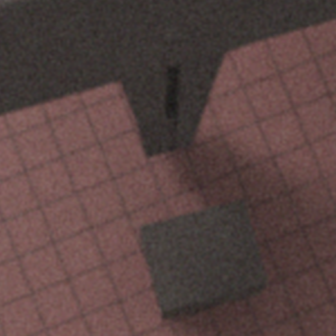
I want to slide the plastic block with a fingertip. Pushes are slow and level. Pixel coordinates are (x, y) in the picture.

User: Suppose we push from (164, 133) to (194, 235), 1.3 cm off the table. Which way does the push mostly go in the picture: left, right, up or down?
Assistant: down

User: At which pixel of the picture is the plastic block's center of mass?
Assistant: (202, 261)

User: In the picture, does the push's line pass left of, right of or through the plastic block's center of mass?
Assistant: Through it

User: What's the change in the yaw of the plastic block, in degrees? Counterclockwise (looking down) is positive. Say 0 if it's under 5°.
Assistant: 0
